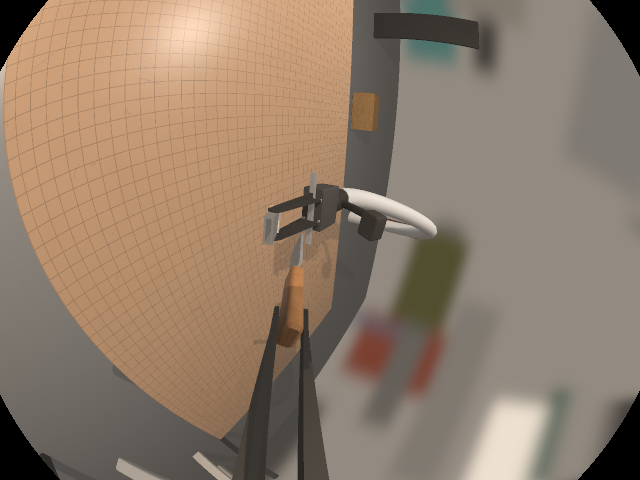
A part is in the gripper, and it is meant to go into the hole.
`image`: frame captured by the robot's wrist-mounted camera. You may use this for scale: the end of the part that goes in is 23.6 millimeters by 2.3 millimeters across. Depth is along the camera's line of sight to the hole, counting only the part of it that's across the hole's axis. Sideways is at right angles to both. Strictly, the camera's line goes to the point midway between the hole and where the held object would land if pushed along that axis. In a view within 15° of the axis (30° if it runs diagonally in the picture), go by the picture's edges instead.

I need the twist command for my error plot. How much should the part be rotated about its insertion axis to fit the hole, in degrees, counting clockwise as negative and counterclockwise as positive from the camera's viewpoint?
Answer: 19°

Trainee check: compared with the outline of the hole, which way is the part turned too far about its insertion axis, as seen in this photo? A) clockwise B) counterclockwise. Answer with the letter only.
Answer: A

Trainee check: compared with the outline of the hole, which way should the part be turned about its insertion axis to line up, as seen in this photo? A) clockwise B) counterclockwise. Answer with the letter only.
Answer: B

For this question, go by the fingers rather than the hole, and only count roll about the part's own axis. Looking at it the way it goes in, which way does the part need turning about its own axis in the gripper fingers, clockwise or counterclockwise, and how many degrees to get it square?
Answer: 19° counterclockwise

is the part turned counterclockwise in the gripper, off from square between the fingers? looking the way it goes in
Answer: no

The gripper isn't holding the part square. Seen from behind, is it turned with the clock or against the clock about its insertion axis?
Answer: It's turned with the clock.

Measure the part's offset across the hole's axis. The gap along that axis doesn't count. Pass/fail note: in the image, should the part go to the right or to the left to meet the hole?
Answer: To the left

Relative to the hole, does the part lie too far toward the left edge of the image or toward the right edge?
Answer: It lies too far toward the right edge.

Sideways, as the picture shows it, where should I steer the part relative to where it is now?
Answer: Further left
